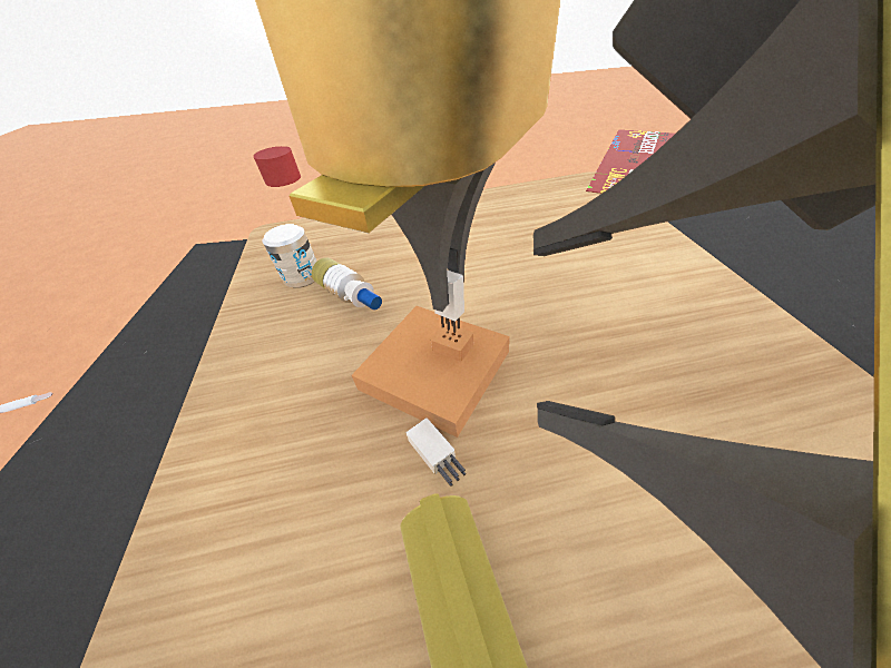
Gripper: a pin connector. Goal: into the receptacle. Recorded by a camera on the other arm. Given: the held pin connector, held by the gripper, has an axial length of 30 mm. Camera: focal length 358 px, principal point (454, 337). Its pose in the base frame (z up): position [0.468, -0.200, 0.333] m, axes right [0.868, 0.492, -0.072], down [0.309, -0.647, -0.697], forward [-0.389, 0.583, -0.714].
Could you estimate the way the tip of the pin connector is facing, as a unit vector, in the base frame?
[0.01, -0.06, -1.00]
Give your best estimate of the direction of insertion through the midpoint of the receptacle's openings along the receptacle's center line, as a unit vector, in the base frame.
[0.00, 0.00, -1.00]
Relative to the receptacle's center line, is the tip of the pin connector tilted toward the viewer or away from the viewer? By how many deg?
Toward, 3.3 degrees
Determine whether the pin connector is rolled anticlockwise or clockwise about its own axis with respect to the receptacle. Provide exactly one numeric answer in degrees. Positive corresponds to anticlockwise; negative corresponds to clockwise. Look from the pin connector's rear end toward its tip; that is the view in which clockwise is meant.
-4.5
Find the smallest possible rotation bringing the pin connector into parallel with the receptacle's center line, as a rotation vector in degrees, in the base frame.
[4, 0, 0]
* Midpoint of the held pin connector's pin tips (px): (450, 327)
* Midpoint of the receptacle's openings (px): (451, 336)
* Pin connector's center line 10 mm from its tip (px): (449, 311)
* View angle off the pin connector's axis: 49.3 degrees
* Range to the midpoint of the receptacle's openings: 18.3 cm
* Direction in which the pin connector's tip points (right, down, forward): [0.05, 0.74, 0.67]
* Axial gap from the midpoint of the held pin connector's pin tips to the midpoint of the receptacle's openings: 7.6 mm
